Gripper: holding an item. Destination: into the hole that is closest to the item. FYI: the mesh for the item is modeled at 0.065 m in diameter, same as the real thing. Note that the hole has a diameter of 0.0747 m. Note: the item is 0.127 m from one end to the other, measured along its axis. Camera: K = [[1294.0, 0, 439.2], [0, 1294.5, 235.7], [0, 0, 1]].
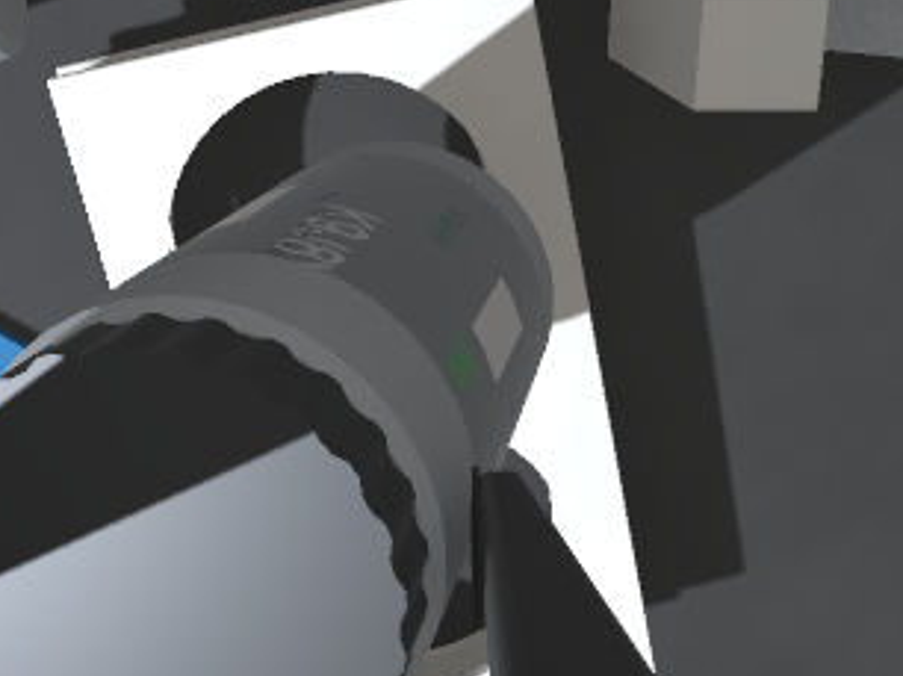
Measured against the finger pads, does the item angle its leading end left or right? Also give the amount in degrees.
12 degrees right
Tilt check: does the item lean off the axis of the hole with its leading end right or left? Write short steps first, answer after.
Leading end at [400, 292]
50 mm back along its center line: [334, 372]
If it were straight, that would be at [432, 389]
The difference has a component of 90.6 px left
At about 5.79 px/mm, that's 90.6 / 5.79 = 15.6 mm
Its tail end leans asin(15.6 / 50) = 18° that way, so its leading end points right
Final answer: right
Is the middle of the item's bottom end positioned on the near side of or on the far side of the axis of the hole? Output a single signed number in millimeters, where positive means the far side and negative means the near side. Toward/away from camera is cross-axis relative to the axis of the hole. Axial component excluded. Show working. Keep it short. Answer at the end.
Leading end at [400, 292], hole at [338, 237]
Gap along the axis ≈ 21.7 mm
Pushed straight in, it lands at [390, 259]
Its miss has a component of 35.5 px to the far side
Scale that way ≈ 4.23 px/mm
Offset = 35.5 / 4.23 = 8.4 mm
Final answer: 8.4
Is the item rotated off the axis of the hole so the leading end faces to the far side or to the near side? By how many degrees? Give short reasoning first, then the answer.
Leading end at [400, 292]
50 mm back along its center line: [334, 372]
If it were straight, that would be at [432, 389]
The difference has a component of 34.9 px to the near side
At about 5.29 px/mm, that's 34.9 / 5.29 = 6.6 mm
Its tail end leans asin(6.6 / 50) = 8° that way, so its leading end points to the far side
Final answer: 8 degrees to the far side
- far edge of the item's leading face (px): [431, 427]
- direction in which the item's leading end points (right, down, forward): [0.20, -0.24, 0.95]
